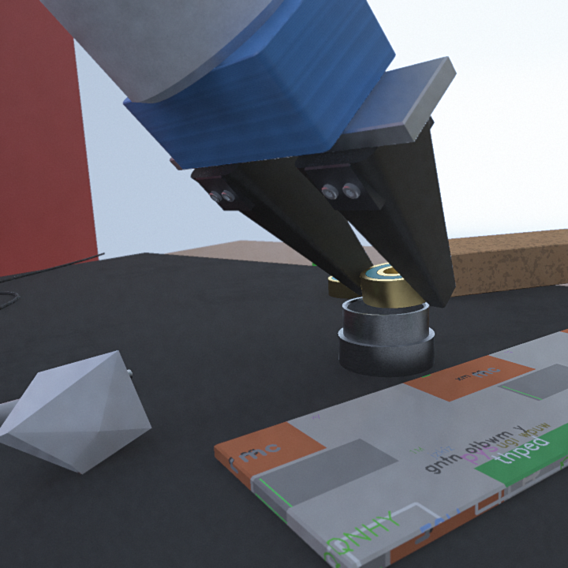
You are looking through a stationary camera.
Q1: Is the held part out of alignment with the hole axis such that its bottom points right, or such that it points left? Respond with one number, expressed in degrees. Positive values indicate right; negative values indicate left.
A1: +5
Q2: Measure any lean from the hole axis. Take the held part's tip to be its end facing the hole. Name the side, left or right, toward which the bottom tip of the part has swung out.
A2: right
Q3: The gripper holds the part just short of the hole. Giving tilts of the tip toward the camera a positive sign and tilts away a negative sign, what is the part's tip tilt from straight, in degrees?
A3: -5°
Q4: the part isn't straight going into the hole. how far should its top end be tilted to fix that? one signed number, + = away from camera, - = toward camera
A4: +5°
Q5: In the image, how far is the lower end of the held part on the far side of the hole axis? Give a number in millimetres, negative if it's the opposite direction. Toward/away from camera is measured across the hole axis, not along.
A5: 0
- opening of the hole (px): (385,304)
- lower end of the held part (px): (399,295)
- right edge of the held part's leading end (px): (437,292)
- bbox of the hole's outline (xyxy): [347, 296, 423, 314]
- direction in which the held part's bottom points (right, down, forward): [0.15, 0.96, 0.24]
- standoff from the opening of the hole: 3 mm
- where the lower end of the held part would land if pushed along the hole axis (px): (399,304)
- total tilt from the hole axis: 7°
